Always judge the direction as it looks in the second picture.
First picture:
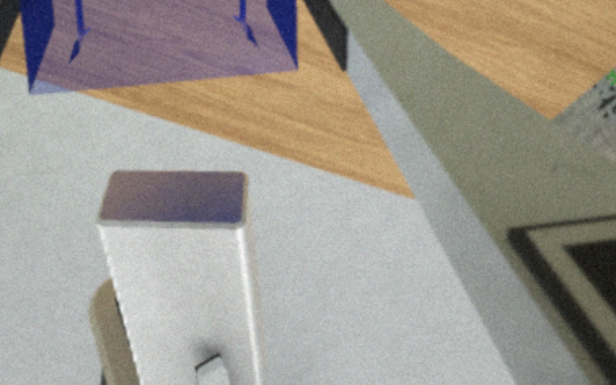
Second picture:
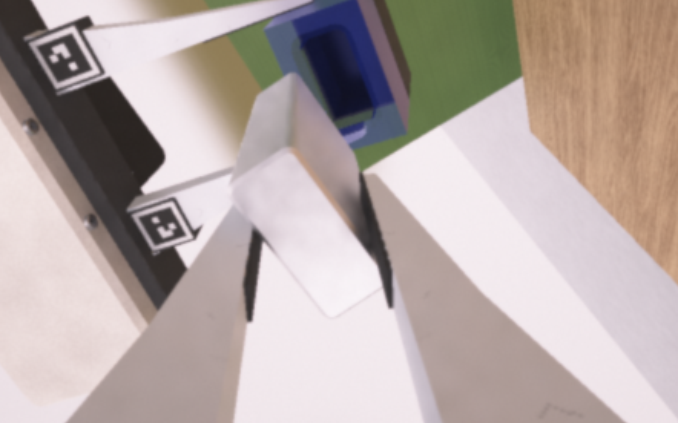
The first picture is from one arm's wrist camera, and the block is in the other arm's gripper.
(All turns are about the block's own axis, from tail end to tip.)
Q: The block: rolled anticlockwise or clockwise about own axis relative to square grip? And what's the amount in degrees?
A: Anticlockwise, 31.2°
